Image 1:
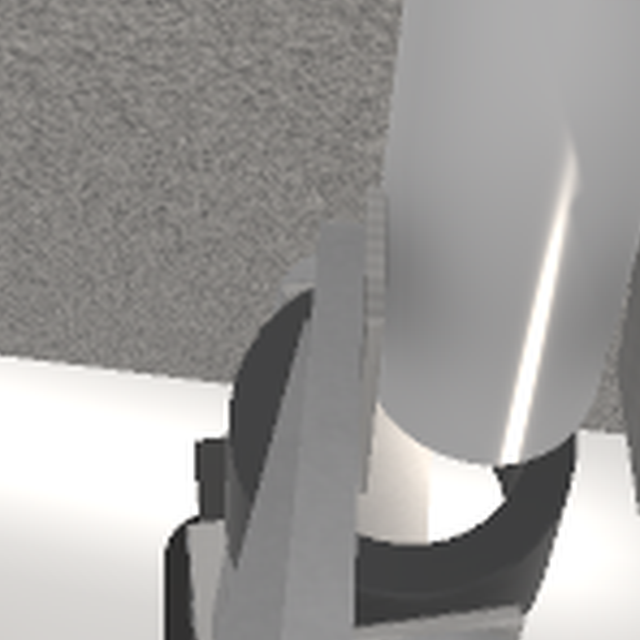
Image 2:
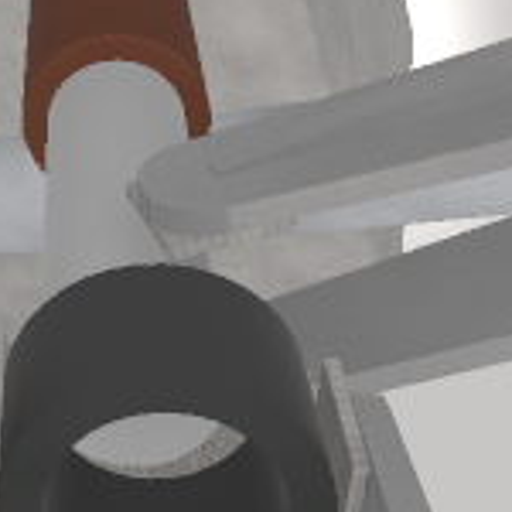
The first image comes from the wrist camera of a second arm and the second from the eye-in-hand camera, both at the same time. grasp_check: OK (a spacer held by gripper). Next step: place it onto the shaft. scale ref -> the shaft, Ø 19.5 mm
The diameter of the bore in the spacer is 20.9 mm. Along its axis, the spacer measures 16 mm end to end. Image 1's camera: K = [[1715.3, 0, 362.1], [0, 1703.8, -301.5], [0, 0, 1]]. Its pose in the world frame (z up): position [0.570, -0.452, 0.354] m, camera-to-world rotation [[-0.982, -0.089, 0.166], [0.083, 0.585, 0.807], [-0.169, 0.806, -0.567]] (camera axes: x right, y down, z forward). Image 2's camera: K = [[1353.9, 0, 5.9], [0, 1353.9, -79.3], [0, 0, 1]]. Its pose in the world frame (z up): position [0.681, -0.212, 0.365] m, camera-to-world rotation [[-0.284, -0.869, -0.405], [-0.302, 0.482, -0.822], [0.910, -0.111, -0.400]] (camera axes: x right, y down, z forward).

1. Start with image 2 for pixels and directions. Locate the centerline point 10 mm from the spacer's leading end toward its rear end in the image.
(160, 466)

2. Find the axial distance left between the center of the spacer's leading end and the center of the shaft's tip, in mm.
7 mm

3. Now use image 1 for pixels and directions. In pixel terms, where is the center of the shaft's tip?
(480, 350)

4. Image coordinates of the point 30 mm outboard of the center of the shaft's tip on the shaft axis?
(444, 529)

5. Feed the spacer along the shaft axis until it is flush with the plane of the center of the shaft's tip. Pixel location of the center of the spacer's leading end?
(411, 369)

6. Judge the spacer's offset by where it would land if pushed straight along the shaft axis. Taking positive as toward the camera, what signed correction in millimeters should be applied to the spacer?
-3 mm

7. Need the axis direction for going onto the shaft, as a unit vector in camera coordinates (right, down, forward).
[0.07, -0.79, -0.61]

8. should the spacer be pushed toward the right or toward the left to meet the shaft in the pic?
toward the right

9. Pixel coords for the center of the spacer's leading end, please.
(403, 418)

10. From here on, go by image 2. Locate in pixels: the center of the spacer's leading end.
(154, 391)

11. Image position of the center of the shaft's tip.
(134, 389)

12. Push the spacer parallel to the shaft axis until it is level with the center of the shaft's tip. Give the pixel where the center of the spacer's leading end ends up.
(149, 342)

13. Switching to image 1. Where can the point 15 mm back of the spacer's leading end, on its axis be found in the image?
(389, 507)

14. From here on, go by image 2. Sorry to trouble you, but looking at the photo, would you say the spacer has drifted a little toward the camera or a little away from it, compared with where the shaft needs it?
toward

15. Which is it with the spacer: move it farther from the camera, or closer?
Move it farther from the camera, 6 mm.
